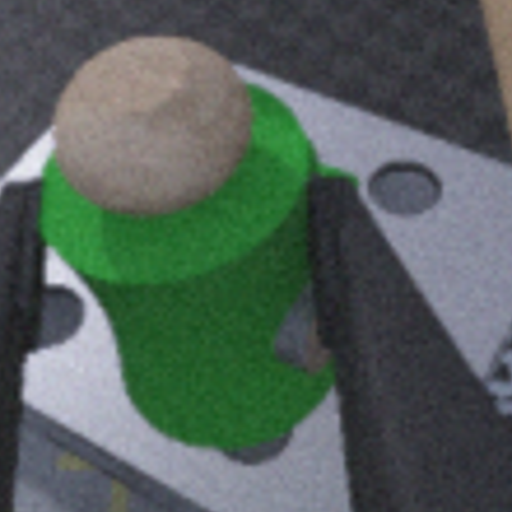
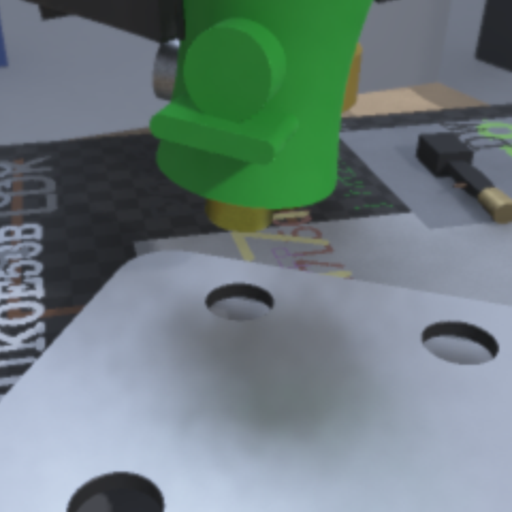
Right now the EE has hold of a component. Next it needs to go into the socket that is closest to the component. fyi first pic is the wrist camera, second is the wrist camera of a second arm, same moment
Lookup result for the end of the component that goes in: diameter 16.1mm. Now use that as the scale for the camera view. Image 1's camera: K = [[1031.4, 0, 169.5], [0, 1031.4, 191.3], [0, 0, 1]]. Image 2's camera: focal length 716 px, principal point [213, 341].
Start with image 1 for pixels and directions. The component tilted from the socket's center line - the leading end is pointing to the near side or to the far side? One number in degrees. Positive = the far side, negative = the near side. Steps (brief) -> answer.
Leading end at [244, 382]
50 mm back along its center line: [181, 208]
If it were straight, that would be at [222, 218]
The difference has a component of 17.0 px to the far side
At about 5.28 px/mm, that's 17.0 / 5.28 = 3.2 mm
Its top leans asin(3.2 / 50) = 4° that way, so its leading end points to the near side
=> -4
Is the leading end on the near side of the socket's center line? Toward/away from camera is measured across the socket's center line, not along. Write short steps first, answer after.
Image 1: leading end at [244, 382], socket at [251, 424]
Image 2: leading end at [238, 216], socket at [239, 301]
Let g be the gap along the axis, d the offset away from image 1's camera, and s the offset to the right in image 1
s ≈ -0.3 mm
In image 1 it looks 7.7 mm out along the axis: 0.44 g + 0.9 d = 7.7
In image 2 it looks 19.8 mm out along the axis: 0.84 g - 0.51 d - 0.19 s = 19.8
Solving: g = 22.1 mm, d = -2.3 mm
=> yes
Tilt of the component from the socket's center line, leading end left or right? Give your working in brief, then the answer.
Leading end at [244, 382]
50 mm back along its center line: [181, 208]
If it were straight, that would be at [222, 218]
The difference has a component of 39.8 px left
At about 6.71 px/mm, that's 39.8 / 6.71 = 5.9 mm
Its top leans asin(5.9 / 50) = 7° that way, so its leading end points right
=> right
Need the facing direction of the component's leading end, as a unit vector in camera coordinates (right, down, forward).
[0.24, 0.66, 0.72]
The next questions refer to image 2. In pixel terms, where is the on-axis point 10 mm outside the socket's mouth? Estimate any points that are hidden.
[240, 266]
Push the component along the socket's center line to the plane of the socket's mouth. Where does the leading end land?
[237, 296]
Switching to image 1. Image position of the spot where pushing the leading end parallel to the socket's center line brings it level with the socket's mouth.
[251, 435]
